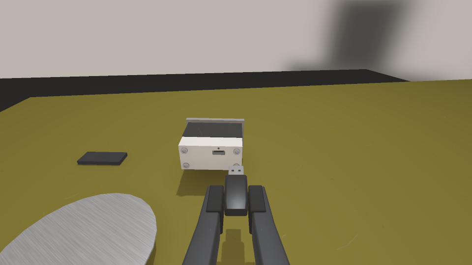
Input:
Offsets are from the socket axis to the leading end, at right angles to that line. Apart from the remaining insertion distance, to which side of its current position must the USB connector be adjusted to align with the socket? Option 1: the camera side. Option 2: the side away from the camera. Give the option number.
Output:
2

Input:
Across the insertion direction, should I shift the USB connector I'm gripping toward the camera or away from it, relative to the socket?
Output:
I should shift it away from the camera.

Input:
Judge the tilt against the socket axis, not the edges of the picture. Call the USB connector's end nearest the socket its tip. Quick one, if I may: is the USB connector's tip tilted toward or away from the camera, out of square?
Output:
Toward

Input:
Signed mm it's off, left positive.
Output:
-17 mm

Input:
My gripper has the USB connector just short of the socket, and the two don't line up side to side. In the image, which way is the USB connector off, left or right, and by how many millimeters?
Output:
Right, 17 mm
